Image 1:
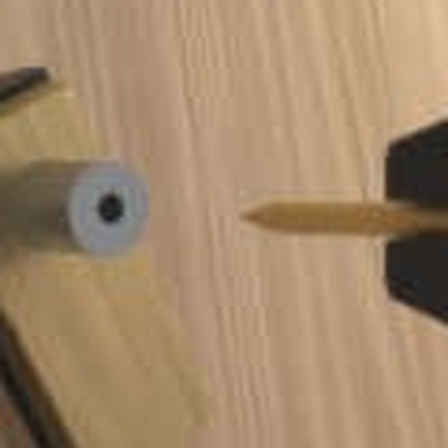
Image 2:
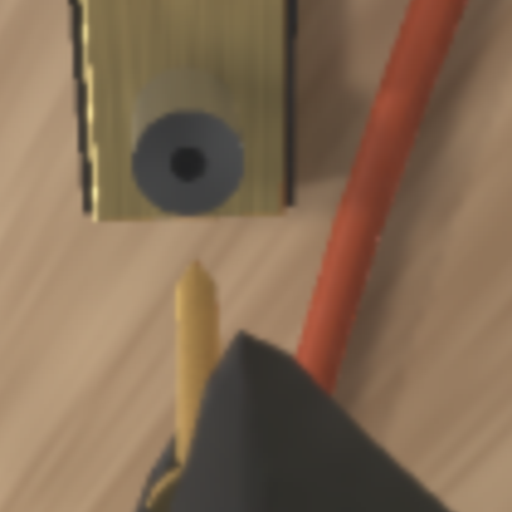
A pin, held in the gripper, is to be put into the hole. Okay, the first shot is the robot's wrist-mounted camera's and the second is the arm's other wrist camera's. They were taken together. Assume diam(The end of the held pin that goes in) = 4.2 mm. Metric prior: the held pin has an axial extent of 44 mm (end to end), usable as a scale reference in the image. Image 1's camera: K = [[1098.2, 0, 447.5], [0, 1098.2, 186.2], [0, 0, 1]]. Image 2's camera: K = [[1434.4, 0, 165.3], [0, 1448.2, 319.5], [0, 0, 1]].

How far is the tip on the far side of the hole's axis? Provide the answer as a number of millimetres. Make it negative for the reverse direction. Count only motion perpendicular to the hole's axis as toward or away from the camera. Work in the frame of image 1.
-0.1
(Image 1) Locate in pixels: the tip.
(242, 216)
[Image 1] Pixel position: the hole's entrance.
(111, 208)
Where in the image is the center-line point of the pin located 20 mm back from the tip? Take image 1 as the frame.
(359, 218)
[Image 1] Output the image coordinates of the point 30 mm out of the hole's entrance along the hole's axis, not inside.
(258, 217)
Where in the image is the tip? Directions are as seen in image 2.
(195, 262)
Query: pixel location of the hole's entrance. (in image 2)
(188, 164)
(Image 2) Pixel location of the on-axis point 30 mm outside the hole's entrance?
(195, 273)
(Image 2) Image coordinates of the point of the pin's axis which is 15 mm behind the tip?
(198, 334)
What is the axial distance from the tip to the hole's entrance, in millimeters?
27.2
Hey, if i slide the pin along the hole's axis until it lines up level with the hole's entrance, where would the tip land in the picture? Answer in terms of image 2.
(188, 164)
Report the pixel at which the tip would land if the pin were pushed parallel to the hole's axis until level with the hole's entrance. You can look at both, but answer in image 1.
(110, 208)
